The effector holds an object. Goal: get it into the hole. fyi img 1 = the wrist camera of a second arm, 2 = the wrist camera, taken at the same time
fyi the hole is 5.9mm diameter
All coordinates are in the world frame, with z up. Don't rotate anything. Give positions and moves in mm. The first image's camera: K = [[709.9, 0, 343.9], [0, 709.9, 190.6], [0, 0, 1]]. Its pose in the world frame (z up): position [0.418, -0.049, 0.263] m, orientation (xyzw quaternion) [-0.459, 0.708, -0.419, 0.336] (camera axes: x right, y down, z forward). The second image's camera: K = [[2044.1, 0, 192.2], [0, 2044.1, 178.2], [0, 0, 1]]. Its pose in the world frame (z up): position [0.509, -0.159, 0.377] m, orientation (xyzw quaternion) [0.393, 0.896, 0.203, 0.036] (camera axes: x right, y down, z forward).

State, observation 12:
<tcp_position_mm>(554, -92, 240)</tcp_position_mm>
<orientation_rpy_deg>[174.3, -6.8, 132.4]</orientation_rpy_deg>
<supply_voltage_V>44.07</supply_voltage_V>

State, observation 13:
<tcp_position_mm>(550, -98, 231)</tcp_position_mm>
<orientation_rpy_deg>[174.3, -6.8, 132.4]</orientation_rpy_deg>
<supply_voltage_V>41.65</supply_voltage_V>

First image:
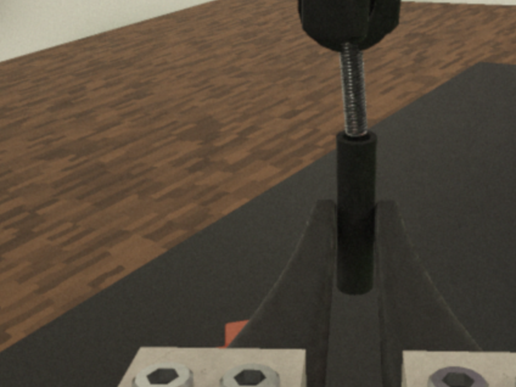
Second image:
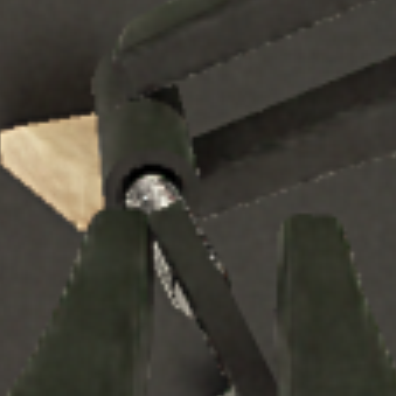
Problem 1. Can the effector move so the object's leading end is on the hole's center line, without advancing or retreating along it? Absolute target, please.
(550, -98, 231)

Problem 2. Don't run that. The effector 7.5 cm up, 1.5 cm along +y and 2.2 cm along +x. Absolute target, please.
(572, -83, 306)

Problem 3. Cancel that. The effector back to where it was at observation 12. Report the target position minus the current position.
(4, 6, 9)
